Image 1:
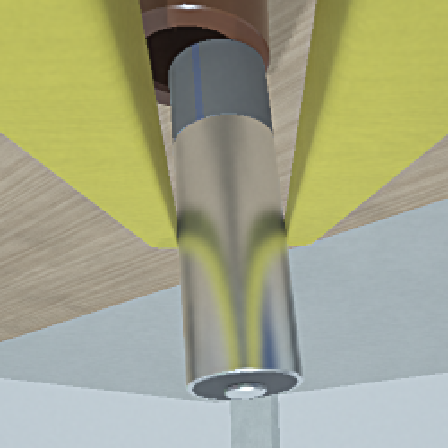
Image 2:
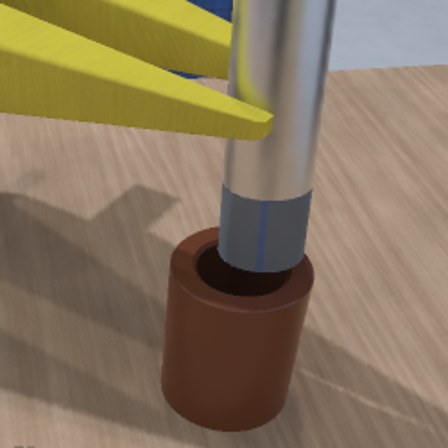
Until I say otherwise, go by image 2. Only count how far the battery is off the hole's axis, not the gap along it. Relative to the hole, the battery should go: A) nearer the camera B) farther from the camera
A
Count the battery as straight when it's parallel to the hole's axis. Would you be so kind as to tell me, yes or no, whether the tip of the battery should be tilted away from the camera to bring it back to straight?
Yes
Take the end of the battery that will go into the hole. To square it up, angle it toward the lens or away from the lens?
Away from the lens
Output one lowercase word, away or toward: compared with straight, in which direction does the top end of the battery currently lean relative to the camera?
away
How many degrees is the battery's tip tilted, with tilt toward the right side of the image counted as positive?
4°
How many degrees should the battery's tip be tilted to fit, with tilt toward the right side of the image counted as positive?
-4°
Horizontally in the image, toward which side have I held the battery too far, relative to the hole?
The right.
